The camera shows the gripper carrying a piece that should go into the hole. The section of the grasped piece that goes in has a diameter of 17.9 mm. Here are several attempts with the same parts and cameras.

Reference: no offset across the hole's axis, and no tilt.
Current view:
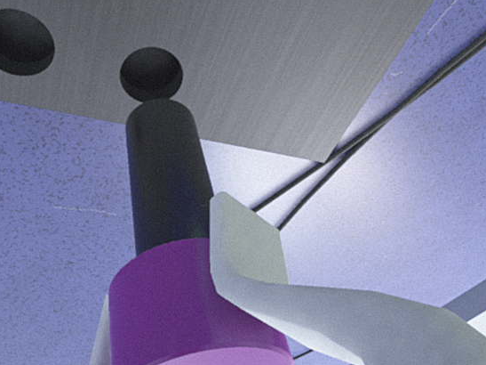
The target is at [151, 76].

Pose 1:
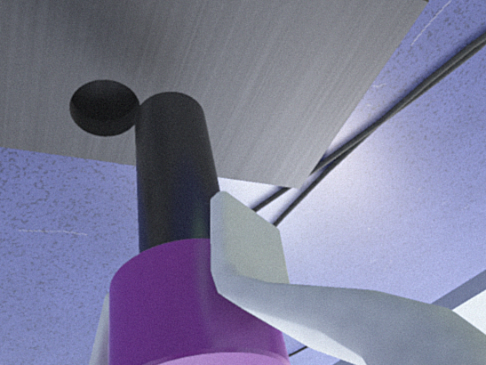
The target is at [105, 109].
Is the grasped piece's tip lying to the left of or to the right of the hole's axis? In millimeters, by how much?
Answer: Right, 16 mm

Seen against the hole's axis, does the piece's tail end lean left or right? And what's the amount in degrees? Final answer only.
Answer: Left, 4°
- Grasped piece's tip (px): [170, 121]
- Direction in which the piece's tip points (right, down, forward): [-0.15, -0.74, 0.66]
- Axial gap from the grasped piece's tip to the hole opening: 12 mm

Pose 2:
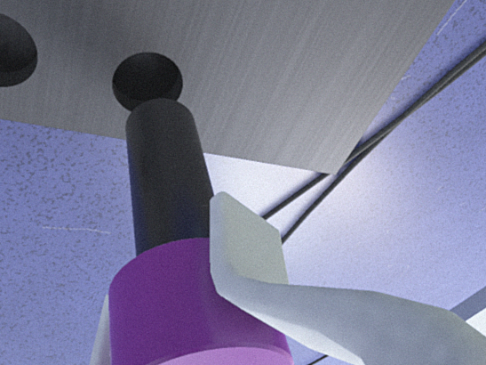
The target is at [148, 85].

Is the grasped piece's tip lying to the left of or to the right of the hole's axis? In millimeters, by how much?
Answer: Right, 1 mm

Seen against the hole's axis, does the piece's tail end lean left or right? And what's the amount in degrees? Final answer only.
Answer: Left, 2°
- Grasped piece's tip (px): [160, 128]
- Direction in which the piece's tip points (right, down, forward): [-0.20, -0.71, 0.67]
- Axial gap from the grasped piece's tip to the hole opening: 11 mm

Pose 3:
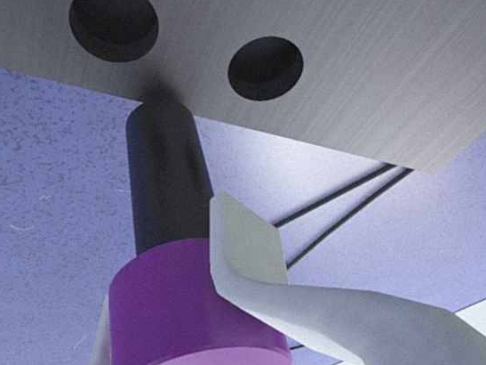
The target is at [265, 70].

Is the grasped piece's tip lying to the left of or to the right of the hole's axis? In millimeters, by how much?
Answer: Left, 28 mm

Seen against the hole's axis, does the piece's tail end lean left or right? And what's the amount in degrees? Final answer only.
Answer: Right, 6°
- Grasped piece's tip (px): [160, 128]
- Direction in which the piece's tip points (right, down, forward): [-0.20, -0.71, 0.67]
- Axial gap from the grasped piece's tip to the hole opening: 4 mm
